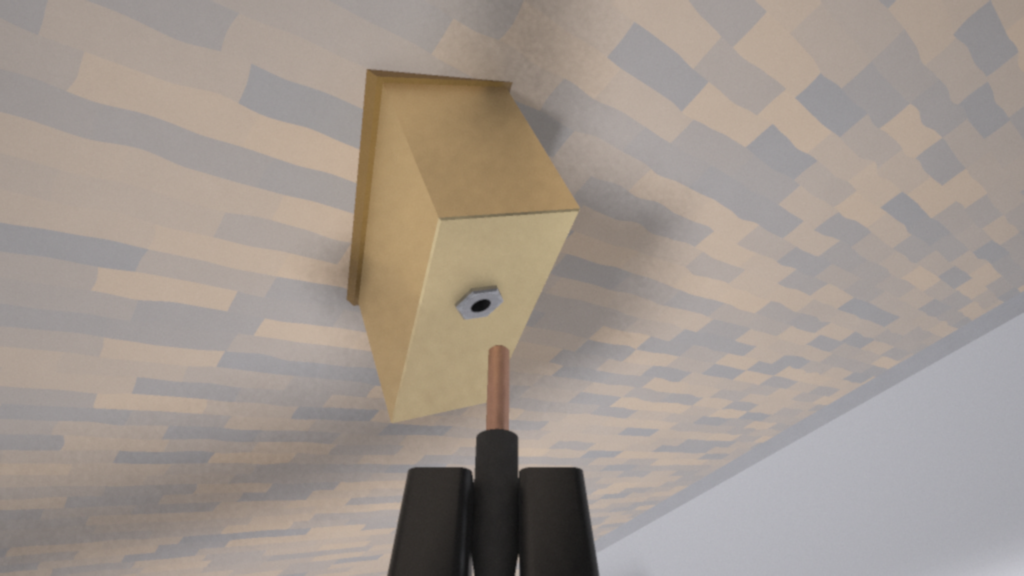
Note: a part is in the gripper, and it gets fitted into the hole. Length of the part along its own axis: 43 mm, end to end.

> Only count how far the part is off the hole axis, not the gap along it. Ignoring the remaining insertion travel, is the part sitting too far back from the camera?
No.
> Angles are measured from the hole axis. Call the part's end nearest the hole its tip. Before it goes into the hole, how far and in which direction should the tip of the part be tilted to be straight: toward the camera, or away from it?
7.9° toward the camera
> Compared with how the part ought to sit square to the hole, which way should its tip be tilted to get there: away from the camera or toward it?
Toward it
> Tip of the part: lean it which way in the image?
Left
